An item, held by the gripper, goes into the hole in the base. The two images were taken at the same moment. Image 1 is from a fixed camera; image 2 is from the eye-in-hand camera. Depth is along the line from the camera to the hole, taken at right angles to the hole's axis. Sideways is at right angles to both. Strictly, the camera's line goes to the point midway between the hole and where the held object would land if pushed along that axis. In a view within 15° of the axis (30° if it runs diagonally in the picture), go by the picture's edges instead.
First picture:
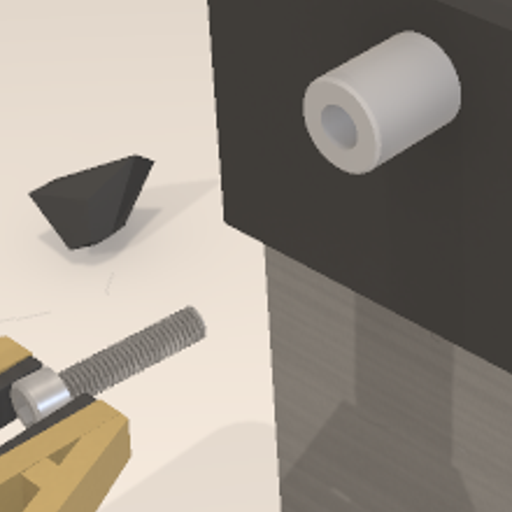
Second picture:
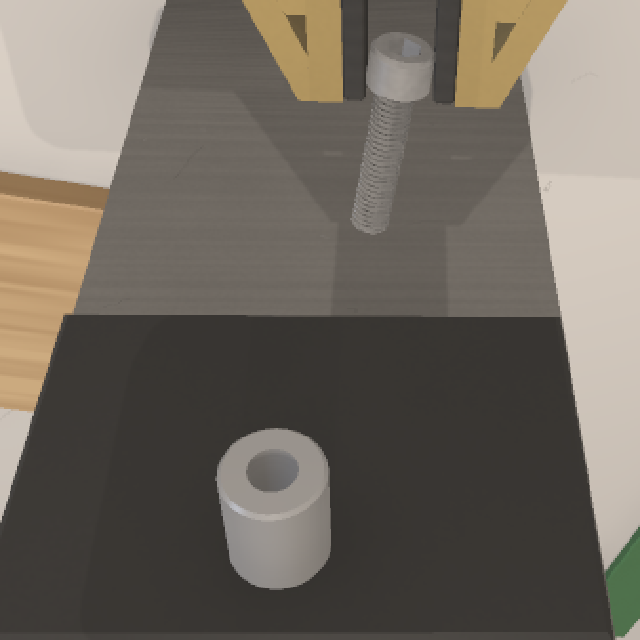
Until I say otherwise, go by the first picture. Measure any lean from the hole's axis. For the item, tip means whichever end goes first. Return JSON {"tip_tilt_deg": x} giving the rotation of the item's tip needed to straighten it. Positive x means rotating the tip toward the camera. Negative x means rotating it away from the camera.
{"tip_tilt_deg": -8}

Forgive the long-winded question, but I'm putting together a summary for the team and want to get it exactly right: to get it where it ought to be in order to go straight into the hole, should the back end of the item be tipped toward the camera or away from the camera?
Toward

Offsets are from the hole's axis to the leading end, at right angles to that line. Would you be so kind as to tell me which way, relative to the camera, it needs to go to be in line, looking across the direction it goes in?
Toward the camera

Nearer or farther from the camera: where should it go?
nearer

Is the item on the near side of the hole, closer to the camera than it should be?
No

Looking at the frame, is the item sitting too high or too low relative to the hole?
Too low

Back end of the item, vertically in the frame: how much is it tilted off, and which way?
4°, up
